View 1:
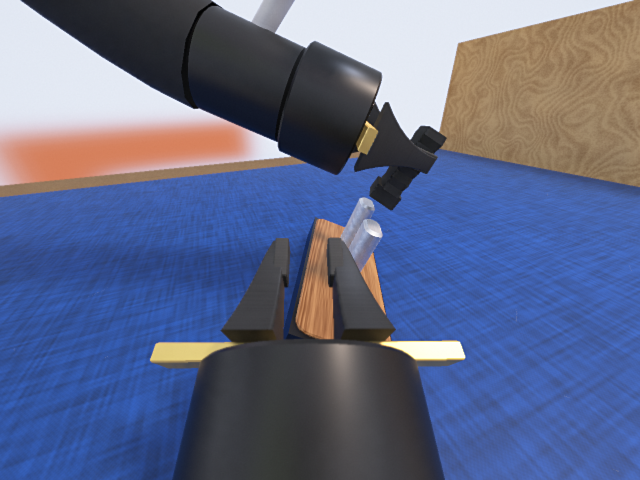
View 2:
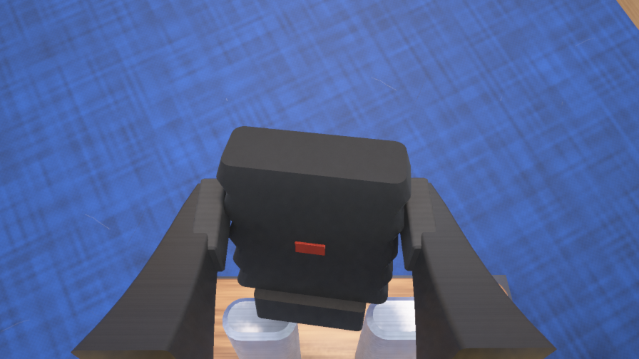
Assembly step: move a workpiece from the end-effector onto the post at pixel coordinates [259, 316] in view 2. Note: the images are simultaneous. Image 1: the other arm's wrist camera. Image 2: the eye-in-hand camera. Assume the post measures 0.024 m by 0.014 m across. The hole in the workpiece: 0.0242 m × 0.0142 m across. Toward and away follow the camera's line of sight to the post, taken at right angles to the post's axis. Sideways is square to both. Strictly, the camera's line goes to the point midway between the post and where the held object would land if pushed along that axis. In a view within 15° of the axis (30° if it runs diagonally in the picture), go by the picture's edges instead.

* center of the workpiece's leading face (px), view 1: [380, 198]
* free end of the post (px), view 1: [368, 202]
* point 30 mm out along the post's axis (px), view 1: [385, 170]
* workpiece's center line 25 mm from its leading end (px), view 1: [401, 170]
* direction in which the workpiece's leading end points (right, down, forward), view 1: [-0.49, 0.72, 0.48]
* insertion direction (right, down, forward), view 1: [-0.34, 0.80, 0.50]
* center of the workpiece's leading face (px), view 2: [313, 293]
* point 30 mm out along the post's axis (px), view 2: [247, 278]
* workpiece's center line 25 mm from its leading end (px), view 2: [314, 243]
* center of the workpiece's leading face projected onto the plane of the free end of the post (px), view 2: [313, 307]
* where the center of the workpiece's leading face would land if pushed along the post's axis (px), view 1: [373, 211]

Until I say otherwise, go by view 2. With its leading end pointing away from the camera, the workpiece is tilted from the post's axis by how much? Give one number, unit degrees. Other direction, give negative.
-9.4

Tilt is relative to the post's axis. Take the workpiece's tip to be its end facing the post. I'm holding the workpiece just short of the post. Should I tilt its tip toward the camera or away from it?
Away from the camera.

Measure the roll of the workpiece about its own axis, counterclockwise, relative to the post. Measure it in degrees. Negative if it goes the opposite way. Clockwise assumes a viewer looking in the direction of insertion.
-8.6

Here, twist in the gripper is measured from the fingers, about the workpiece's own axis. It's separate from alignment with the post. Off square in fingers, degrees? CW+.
+8.5°

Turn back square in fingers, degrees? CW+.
-8.5°

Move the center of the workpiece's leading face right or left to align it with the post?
left

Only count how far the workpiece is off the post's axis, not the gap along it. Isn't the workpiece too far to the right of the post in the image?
Yes

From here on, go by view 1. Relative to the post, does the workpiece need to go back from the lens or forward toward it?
Back from the lens, 16.1 mm.

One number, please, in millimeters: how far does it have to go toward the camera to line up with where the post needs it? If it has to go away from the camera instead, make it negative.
-16.1 mm
